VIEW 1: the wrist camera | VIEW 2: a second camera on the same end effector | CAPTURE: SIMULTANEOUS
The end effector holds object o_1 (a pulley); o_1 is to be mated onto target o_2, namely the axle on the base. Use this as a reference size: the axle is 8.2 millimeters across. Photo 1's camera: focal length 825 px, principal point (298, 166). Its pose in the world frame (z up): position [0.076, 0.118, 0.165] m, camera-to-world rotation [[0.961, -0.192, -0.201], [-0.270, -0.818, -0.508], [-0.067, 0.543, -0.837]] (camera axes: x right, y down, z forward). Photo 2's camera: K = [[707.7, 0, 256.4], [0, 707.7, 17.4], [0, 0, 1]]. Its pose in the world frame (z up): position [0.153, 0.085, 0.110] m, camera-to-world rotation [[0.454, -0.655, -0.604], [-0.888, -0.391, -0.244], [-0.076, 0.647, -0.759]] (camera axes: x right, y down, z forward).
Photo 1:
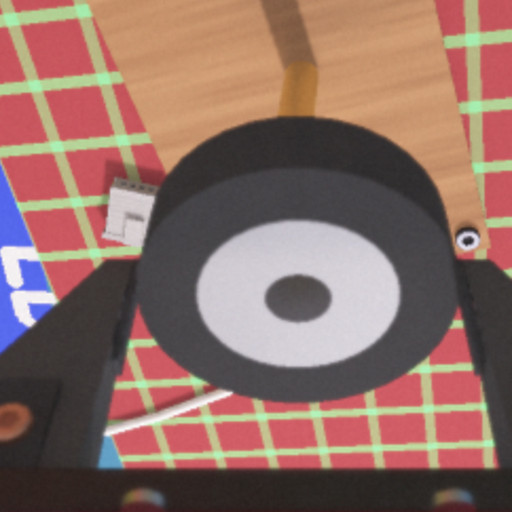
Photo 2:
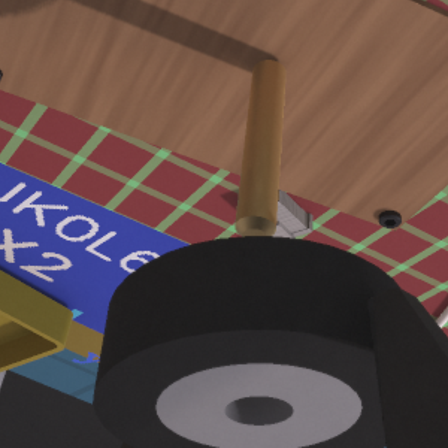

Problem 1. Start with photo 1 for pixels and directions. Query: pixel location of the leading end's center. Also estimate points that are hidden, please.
(298, 238)
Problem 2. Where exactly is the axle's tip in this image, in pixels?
(286, 181)
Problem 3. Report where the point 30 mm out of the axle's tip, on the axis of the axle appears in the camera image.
(272, 283)
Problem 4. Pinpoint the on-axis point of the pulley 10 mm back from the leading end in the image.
(298, 277)
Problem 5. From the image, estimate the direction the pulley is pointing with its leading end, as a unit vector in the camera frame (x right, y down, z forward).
[0.00, -0.58, 0.82]
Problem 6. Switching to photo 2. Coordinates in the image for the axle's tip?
(254, 235)
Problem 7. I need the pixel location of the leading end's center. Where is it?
(258, 319)
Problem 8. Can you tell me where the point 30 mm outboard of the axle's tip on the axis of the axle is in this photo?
(240, 396)
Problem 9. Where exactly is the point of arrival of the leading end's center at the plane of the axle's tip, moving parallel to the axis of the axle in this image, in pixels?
(265, 228)
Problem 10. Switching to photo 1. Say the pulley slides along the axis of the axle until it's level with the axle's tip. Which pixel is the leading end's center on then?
(304, 181)
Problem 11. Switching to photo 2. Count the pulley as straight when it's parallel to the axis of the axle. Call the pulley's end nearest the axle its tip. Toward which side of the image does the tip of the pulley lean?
Left
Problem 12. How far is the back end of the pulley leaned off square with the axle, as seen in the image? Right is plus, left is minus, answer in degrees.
4.3°
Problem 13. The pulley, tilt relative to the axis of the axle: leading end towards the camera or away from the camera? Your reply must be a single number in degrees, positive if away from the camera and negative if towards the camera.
+1.4
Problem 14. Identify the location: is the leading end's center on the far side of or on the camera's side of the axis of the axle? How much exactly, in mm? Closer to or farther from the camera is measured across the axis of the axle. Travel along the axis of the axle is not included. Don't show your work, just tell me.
3 mm to the camera's side
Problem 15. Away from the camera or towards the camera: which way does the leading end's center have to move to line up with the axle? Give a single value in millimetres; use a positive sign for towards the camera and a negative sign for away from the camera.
-3
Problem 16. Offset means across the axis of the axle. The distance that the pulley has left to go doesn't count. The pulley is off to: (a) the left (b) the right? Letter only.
b
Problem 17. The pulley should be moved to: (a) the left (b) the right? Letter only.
a
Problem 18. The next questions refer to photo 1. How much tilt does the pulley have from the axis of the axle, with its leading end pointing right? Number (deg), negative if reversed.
-4.1
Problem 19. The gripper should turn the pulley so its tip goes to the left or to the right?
So the tip goes to the right.
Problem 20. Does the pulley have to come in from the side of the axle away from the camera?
No
